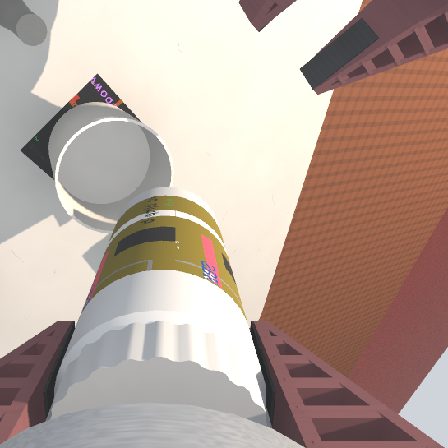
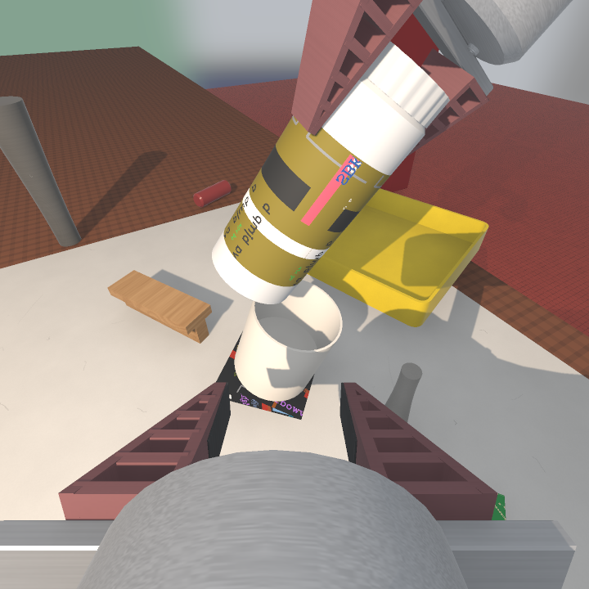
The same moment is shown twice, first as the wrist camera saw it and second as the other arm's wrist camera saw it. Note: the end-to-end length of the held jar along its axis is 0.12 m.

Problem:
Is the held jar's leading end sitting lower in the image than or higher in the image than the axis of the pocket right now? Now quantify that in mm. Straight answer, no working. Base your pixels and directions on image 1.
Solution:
lower, 27 mm
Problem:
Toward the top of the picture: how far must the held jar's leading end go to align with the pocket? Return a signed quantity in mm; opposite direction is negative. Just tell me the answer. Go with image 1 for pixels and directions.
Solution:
+27
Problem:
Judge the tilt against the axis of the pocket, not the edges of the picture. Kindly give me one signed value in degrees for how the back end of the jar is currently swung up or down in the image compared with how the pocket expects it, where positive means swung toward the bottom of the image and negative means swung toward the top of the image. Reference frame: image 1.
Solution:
-3.2°
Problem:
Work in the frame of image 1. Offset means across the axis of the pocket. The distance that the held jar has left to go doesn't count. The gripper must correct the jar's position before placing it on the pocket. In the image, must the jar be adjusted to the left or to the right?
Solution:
To the left
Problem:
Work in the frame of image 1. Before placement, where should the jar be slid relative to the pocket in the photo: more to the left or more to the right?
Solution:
It should be slid more to the left.
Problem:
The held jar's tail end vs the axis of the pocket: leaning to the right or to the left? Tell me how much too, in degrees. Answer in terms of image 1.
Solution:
left, 18.2°
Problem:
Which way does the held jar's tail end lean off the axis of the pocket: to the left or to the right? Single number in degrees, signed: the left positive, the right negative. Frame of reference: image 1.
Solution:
+18.2
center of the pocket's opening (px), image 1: (117, 178)
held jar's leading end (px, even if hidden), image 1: (167, 236)
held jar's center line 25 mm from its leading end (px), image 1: (166, 258)
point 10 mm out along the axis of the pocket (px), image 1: (121, 184)
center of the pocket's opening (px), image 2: (298, 311)
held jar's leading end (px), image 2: (250, 272)
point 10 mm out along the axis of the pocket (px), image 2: (303, 301)
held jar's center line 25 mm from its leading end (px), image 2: (273, 240)
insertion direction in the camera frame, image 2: [-0.29, 0.65, 0.70]
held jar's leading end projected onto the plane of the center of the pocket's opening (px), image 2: (246, 286)
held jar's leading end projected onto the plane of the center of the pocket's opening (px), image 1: (160, 227)
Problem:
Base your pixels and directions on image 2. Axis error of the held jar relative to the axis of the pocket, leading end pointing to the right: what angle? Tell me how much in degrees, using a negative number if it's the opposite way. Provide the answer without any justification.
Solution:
-15.0
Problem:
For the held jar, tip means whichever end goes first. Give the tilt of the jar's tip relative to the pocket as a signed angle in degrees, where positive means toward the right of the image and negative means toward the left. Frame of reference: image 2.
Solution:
-15.0°
